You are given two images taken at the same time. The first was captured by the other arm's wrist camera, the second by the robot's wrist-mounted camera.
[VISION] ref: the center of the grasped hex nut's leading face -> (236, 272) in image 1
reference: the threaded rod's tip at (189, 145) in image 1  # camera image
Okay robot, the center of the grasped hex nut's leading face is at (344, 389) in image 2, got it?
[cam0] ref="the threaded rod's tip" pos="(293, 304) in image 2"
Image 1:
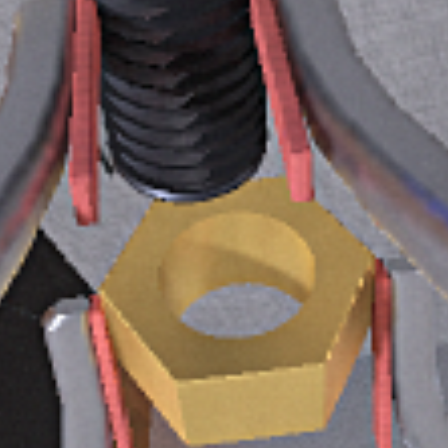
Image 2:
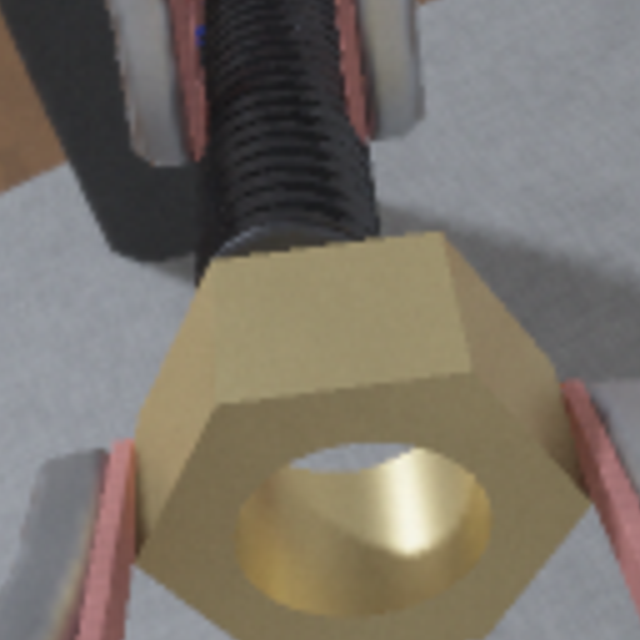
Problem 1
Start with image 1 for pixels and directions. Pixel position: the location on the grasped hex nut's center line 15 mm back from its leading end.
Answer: (243, 333)
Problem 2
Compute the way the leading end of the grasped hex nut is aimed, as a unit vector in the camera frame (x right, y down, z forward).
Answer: [-0.10, -0.77, -0.63]
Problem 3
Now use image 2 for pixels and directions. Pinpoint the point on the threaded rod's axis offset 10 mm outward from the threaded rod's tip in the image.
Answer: (297, 373)
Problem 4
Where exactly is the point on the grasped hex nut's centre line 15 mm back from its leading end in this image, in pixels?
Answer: (361, 517)
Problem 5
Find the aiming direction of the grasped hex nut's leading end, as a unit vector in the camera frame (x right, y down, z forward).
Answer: [-0.10, -0.67, 0.74]
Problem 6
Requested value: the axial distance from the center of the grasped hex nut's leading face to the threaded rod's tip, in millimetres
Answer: 19.3 mm
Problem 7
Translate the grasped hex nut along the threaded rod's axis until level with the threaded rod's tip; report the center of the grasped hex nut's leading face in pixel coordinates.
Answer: (330, 251)
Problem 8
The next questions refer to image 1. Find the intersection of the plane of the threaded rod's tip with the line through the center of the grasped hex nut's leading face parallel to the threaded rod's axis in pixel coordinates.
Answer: (230, 179)
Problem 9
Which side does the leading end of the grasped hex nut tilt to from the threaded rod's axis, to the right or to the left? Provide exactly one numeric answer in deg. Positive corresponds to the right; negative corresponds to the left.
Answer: -1
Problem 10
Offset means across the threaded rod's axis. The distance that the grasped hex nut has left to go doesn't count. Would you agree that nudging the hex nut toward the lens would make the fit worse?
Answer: Yes
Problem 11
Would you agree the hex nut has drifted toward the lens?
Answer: Yes
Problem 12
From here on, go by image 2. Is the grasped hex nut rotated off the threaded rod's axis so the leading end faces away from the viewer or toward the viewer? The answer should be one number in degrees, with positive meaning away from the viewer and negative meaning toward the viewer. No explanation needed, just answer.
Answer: 1
